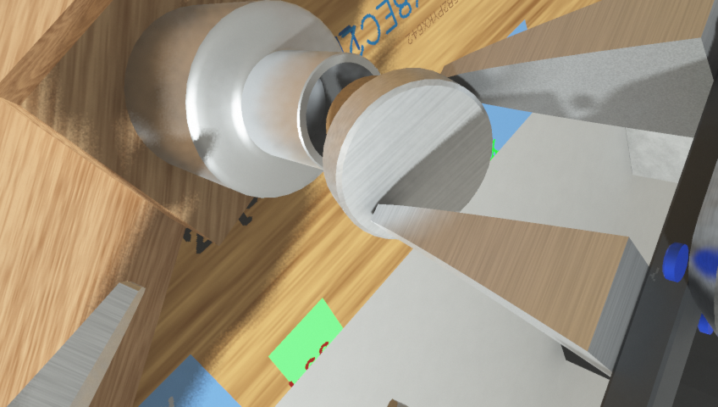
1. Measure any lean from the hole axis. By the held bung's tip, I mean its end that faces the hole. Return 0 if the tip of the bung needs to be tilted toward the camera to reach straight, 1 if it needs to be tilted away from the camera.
0

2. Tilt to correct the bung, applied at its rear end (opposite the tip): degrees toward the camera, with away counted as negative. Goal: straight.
-16.0°

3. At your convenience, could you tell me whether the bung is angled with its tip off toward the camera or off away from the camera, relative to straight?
Away

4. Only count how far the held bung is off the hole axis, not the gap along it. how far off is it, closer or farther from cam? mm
closer, 0.9 mm

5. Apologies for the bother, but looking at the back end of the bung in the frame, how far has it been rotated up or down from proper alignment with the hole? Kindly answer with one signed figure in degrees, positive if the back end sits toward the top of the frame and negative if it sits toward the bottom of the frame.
-16.0°

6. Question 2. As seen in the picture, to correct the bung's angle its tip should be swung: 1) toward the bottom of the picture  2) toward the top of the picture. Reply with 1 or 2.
1

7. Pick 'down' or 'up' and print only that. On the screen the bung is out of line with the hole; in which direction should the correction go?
up
